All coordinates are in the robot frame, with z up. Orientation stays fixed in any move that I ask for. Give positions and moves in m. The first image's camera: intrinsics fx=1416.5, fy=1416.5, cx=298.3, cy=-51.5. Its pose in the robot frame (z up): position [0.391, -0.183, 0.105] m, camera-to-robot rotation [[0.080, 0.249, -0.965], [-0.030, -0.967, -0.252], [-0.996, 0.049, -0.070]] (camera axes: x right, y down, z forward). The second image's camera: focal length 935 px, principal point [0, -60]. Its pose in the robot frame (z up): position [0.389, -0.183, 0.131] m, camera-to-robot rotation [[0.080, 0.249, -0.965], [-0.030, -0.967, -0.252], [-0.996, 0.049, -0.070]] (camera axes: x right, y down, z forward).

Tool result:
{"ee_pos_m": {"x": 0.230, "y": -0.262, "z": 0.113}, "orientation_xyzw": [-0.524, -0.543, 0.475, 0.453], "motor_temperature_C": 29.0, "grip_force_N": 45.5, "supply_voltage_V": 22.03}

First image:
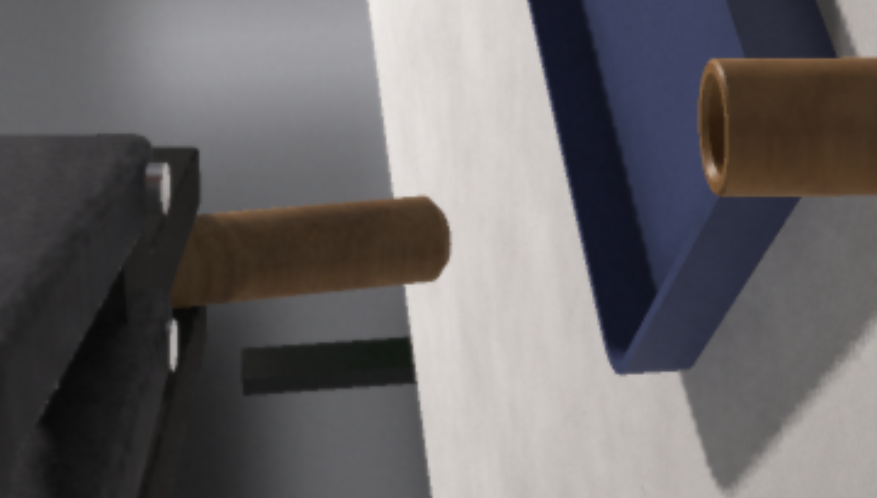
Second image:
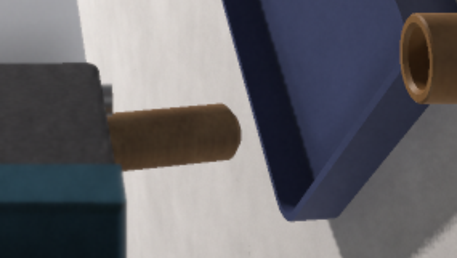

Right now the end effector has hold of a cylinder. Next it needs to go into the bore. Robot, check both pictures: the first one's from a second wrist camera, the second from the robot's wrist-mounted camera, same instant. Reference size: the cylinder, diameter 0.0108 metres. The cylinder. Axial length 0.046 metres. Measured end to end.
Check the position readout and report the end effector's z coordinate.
0.113
